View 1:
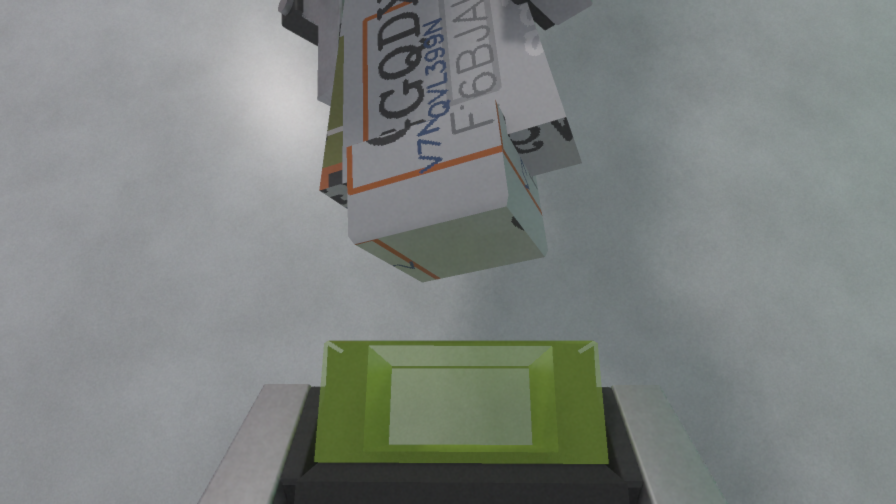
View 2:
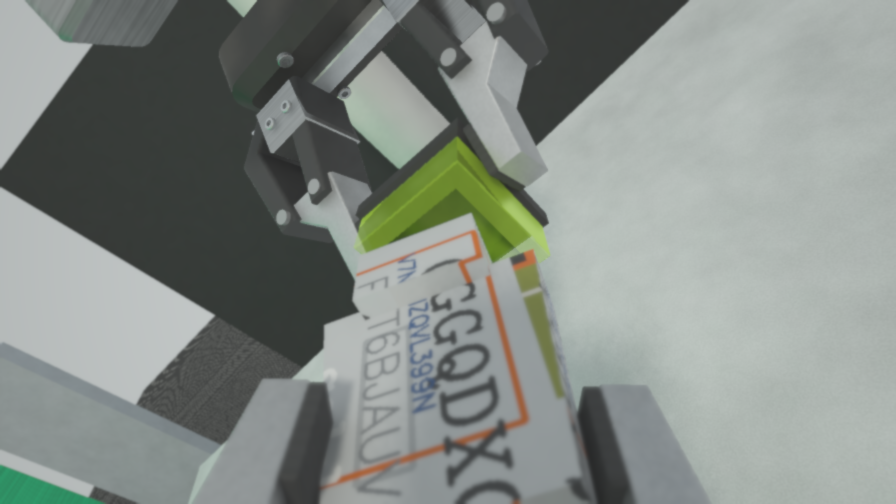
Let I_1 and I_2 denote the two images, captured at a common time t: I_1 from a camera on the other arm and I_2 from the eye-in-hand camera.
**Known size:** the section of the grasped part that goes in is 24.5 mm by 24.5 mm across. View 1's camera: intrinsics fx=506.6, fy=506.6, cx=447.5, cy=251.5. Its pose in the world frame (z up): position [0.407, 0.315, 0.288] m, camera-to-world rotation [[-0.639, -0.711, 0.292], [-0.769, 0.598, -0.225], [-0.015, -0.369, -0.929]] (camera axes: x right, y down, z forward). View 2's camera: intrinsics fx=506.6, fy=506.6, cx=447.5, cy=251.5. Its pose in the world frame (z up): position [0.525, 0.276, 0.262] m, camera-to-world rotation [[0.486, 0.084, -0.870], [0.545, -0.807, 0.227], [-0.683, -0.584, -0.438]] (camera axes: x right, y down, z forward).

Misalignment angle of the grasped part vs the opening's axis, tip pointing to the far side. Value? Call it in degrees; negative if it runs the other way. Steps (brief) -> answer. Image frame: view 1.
Tip at (457, 251)
50 mm back along its center line: (433, 10)
If it were straight, that would be at (456, 3)
The difference has a component of 5.7 px to the far side
At about 4.07 px/mm, that's 5.7 / 4.07 = 1.4 mm
Its rear end leans asin(1.4 / 50) = 2° that way, so its tip points to the near side
So: -2
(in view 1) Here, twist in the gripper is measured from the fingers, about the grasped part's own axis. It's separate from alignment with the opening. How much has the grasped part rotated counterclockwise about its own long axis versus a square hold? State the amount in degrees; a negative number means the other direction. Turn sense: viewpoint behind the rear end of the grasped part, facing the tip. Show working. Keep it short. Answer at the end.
Across its tip, its midline runs from (392, 265) to (528, 235)
Square in the fingers, that would run from (408, 271) to (515, 226)
So it's rolled about 22° counterclockwise
So: 22
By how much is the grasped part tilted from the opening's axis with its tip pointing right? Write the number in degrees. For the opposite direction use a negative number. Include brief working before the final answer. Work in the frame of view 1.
Tip at (457, 251)
50 mm back along its center line: (433, 10)
If it were straight, that would be at (456, 3)
The difference has a component of 23.2 px left
At about 5.2 px/mm, that's 23.2 / 5.2 = 4.5 mm
Its rear end leans asin(4.5 / 50) = 5° that way, so its tip points right
So: 5
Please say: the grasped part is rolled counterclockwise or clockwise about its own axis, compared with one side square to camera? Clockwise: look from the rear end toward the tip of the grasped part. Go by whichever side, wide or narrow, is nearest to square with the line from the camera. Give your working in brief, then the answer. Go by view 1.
Across its tip, its midline runs from (392, 265) to (528, 235)
Square to the camera, that would run from (384, 258) to (530, 244)
So it's rolled about 20° clockwise
So: clockwise
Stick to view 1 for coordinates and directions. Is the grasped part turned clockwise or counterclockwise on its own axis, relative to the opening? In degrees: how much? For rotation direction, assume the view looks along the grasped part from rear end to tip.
21 degrees clockwise
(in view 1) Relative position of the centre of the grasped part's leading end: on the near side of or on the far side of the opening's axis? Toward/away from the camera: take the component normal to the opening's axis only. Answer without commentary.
near side
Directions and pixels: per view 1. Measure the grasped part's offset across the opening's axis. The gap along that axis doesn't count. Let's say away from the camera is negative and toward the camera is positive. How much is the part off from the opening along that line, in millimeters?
+5.3 mm
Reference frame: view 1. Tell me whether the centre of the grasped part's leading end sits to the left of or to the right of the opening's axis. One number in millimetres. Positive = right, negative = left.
-0.4
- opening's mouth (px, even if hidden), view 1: (460, 357)
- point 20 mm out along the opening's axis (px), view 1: (459, 239)
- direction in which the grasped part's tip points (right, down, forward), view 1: [0.08, 0.93, -0.35]
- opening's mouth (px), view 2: (452, 252)
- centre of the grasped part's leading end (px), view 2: (436, 277)
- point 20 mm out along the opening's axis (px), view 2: (451, 304)
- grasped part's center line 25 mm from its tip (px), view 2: (444, 358)
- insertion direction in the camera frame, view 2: [0.01, -0.55, 0.83]
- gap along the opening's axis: 16.0 mm
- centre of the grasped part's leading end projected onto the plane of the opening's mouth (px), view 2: (438, 238)
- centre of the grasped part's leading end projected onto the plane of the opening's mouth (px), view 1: (457, 352)
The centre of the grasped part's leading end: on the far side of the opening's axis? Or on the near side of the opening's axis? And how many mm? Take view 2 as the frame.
4.1 mm to the near side
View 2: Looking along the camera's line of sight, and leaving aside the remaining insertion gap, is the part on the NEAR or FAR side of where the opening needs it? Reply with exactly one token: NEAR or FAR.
NEAR
